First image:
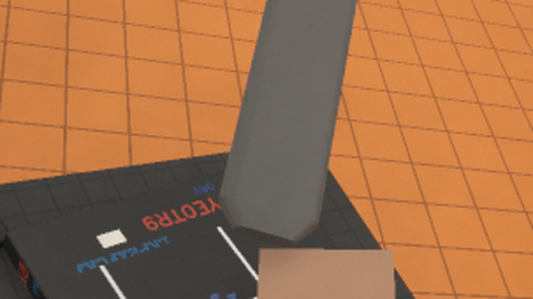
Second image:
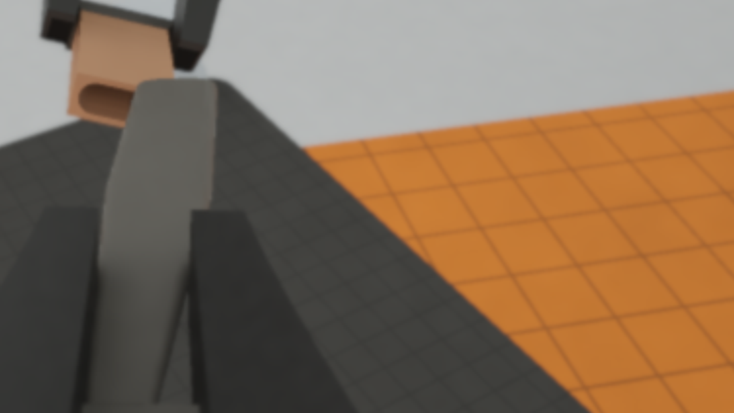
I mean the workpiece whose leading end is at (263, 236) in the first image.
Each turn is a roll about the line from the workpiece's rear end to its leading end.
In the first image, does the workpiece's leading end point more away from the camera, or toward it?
toward
